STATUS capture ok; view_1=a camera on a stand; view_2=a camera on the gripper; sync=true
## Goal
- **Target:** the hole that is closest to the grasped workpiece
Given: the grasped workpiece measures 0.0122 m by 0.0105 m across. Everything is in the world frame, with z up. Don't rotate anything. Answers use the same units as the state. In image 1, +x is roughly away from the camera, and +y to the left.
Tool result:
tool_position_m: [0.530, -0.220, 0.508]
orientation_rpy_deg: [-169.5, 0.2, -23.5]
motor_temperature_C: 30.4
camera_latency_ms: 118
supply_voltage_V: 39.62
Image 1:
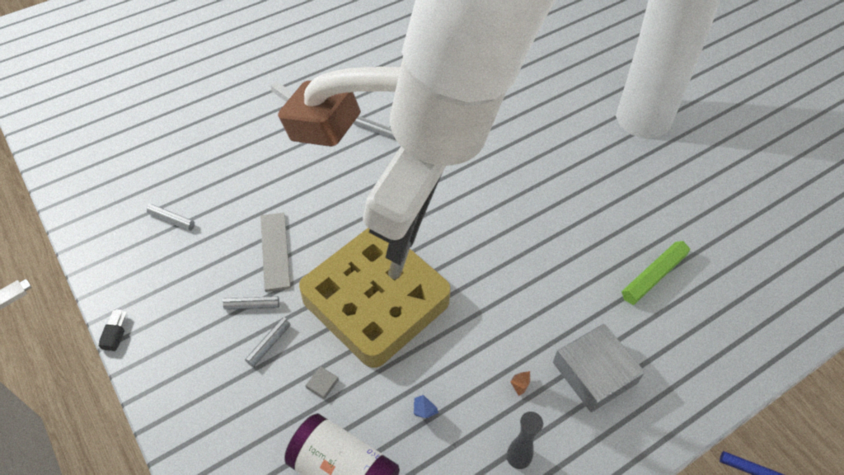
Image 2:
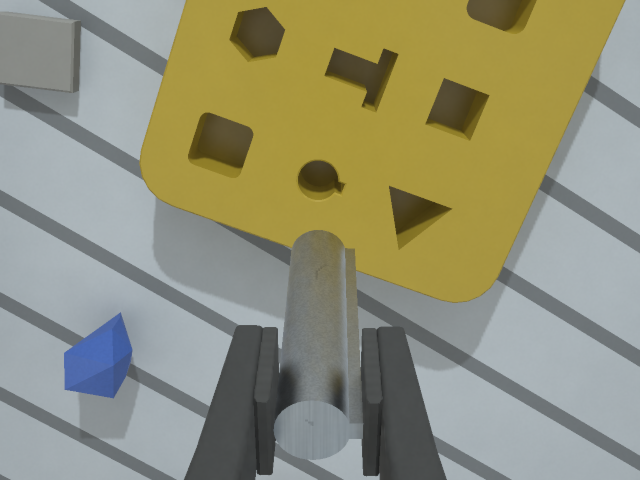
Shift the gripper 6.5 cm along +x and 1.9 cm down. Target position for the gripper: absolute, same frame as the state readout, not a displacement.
[0.595, -0.220, 0.489]
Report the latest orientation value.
[-169.5, 0.2, -23.5]
